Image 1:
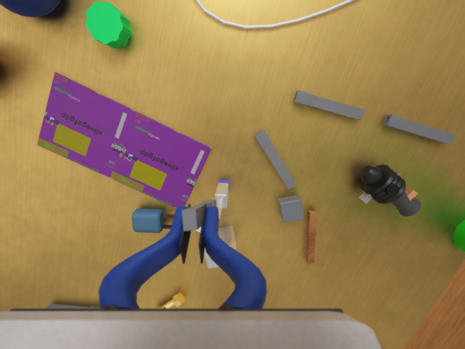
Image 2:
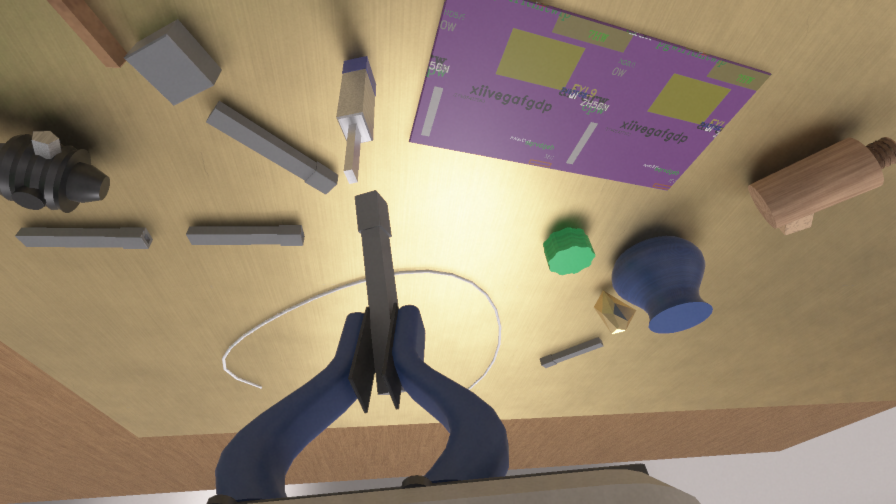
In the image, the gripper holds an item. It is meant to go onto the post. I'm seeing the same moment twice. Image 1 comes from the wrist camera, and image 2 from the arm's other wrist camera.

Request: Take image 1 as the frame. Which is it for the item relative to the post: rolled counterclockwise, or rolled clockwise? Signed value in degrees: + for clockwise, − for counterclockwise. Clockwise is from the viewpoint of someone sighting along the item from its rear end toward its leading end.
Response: -7

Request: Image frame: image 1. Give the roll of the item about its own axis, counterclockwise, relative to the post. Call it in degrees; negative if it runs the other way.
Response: 7

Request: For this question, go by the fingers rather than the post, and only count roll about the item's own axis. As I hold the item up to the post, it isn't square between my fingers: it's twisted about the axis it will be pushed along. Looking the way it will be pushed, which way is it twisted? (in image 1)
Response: Counterclockwise

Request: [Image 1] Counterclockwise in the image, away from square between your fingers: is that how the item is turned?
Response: Yes

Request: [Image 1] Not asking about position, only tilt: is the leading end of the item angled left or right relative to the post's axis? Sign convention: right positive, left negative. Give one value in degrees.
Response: 6

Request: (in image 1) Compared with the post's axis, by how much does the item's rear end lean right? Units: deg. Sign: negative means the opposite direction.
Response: -6

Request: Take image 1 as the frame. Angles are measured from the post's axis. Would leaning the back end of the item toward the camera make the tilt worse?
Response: Yes

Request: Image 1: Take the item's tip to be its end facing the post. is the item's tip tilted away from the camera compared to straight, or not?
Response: yes

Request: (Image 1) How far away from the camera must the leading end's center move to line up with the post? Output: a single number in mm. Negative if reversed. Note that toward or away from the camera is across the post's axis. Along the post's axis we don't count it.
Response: 7

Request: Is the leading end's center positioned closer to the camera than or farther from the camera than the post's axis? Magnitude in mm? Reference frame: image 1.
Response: 7 mm closer
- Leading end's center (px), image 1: (211, 206)
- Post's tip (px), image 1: (218, 215)
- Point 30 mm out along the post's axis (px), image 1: (213, 236)
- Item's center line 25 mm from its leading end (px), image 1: (205, 210)
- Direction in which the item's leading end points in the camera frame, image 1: [0.07, 0.04, 1.00]
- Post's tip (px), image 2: (350, 176)
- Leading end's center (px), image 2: (371, 199)
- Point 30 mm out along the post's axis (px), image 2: (344, 244)
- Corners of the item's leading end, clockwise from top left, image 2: (353, 195), (376, 189), (387, 203), (366, 208)
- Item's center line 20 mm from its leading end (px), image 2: (377, 252)
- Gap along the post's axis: 3 mm
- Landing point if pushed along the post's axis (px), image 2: (371, 192)
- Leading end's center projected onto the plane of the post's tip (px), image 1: (211, 205)

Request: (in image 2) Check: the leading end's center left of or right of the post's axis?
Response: Right
